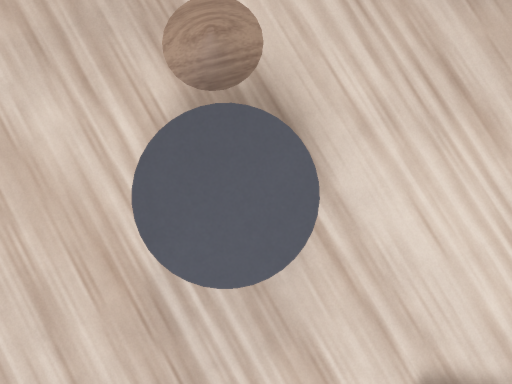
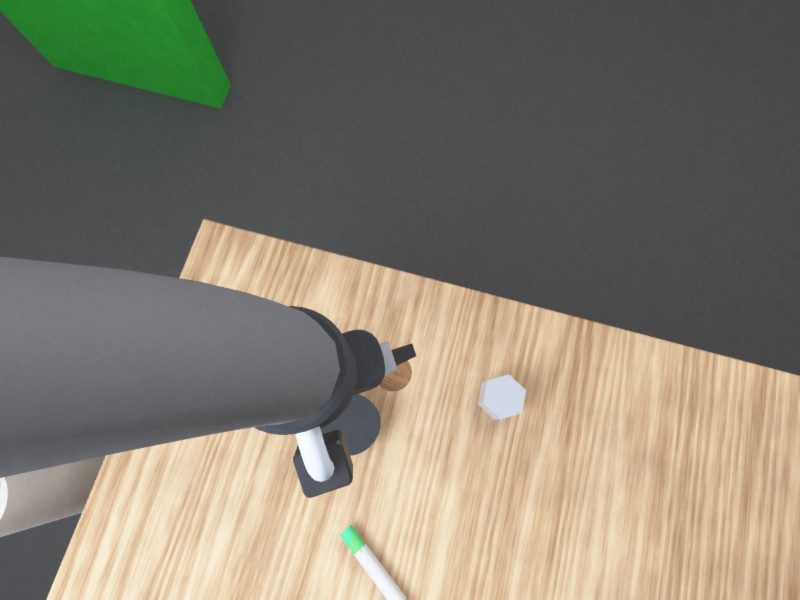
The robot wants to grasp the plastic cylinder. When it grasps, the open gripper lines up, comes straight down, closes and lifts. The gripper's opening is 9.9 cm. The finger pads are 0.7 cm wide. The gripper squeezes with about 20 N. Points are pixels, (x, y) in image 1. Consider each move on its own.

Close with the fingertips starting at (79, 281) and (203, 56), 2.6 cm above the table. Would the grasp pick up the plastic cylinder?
No

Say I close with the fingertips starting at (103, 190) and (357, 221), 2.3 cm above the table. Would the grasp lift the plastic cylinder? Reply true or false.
true

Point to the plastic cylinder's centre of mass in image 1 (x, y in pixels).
(228, 201)

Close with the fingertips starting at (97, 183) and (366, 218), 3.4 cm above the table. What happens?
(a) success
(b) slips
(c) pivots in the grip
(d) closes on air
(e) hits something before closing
a

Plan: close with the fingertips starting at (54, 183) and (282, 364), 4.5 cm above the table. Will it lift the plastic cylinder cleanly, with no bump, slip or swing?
No.

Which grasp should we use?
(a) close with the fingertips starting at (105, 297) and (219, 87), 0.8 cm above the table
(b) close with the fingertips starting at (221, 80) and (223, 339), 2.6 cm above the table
(b)

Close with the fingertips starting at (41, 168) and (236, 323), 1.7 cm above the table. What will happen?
A finger catches its edge, and pushes it aside.

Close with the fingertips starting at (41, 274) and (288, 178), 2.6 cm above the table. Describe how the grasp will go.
A finger hits the plastic cylinder on the way in.

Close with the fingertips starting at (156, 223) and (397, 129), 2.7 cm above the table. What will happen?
A finger hits the plastic cylinder on the way in.
